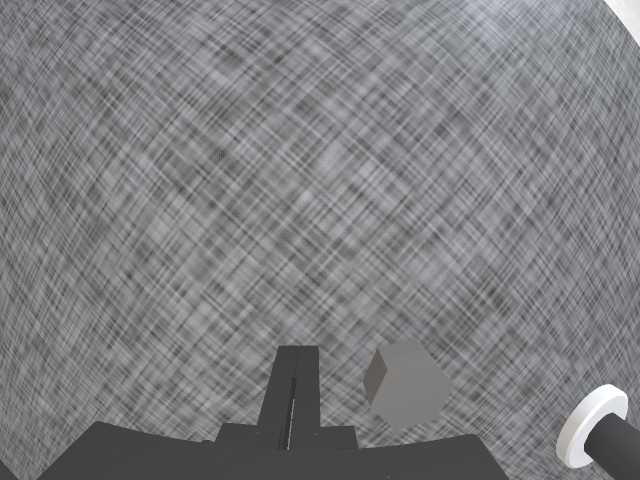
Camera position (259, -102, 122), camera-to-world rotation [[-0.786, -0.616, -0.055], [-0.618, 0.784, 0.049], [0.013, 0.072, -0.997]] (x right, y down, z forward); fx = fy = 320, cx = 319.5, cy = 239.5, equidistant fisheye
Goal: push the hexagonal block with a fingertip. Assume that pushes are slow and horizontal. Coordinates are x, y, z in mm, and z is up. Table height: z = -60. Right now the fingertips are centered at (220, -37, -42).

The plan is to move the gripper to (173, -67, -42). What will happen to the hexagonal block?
It slides, and turns clockwise by about 30° (seen from above).

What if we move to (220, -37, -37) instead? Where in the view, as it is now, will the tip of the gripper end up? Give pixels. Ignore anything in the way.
(298, 359)
